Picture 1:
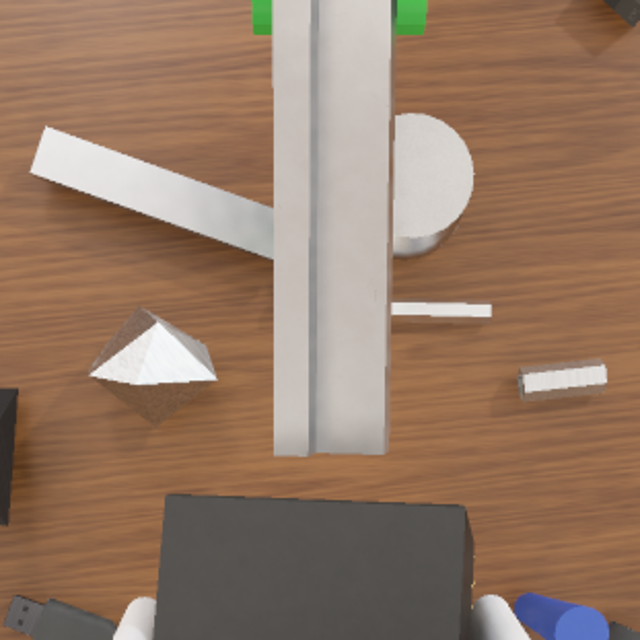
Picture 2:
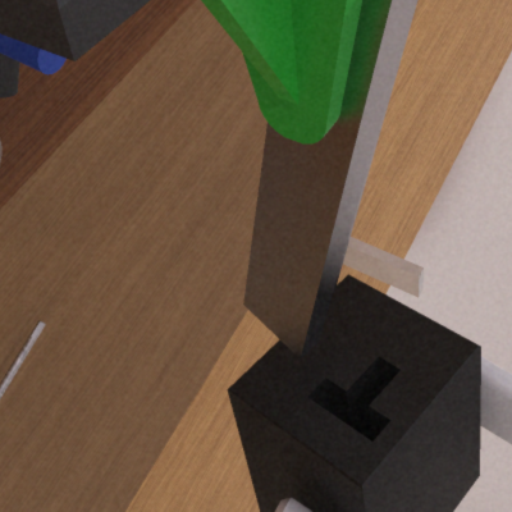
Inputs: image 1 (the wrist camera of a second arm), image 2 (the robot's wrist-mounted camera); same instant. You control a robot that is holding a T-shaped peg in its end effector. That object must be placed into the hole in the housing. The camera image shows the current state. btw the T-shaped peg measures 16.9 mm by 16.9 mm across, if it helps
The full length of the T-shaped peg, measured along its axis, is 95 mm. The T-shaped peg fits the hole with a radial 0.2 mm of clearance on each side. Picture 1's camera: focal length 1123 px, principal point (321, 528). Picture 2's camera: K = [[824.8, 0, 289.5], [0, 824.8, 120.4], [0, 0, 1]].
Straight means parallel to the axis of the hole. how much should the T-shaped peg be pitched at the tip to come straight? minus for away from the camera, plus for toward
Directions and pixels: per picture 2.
+13.7°
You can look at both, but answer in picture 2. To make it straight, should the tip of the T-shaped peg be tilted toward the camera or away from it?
The tip should be tilted 13.7° toward the camera.
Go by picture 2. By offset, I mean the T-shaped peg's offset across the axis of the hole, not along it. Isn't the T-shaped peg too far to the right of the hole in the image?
No
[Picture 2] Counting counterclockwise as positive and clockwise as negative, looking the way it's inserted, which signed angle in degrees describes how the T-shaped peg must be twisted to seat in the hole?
2.0°
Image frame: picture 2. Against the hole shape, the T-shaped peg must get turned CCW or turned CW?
CCW
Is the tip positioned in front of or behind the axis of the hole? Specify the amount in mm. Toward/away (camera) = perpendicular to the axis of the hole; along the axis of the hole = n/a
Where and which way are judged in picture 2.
13.5 mm behind
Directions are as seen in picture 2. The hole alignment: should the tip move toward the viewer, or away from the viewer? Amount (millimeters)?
13.5 mm toward
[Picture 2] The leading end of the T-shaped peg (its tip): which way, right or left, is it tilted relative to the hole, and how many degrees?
Left, 12.3°
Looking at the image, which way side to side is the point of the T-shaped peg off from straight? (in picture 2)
Left
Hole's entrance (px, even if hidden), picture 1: (305, 512)
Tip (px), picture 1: (335, 451)
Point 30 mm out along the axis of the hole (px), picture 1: (318, 318)
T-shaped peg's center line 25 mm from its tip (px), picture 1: (337, 297)
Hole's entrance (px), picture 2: (365, 390)
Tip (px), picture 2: (299, 307)
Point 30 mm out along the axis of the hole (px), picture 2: (353, 291)
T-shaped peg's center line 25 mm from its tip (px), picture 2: (314, 241)
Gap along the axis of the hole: 13.2 mm
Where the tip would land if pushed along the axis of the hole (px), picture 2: (306, 347)
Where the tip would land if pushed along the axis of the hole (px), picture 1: (330, 530)
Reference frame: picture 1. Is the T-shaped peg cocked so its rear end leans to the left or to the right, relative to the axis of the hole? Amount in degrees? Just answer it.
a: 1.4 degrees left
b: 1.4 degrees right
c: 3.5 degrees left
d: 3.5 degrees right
c
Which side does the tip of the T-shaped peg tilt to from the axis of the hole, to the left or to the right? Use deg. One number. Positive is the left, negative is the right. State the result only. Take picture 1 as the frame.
-3.5
